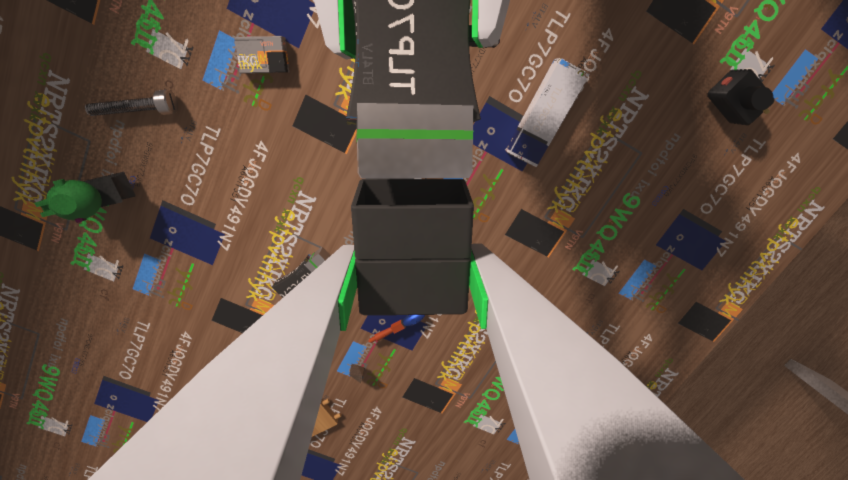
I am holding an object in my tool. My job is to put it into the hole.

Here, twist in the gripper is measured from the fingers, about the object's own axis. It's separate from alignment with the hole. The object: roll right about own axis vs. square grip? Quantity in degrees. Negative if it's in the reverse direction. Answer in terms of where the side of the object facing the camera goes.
26.9
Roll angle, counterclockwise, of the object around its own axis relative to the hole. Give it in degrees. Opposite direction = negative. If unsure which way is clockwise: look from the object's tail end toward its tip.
8.1
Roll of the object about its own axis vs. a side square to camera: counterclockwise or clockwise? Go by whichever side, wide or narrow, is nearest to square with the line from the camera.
Counterclockwise
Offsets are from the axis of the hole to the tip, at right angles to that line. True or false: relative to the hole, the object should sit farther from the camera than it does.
True
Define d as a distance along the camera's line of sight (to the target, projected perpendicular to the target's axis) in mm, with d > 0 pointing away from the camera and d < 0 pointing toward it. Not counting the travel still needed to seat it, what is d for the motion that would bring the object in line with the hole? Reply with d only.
6.2
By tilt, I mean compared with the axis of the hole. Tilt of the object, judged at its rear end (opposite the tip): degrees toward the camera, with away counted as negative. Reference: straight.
-17.7°
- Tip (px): (411, 177)
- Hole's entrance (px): (412, 191)
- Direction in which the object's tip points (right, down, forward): [0.00, 0.99, 0.16]
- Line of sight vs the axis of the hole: 69.8°
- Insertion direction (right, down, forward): [0.00, 0.89, 0.45]
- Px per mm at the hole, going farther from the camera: 1.2
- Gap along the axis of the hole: 6.0 mm
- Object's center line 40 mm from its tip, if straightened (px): (409, 6)
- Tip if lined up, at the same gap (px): (412, 170)
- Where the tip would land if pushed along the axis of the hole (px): (411, 199)
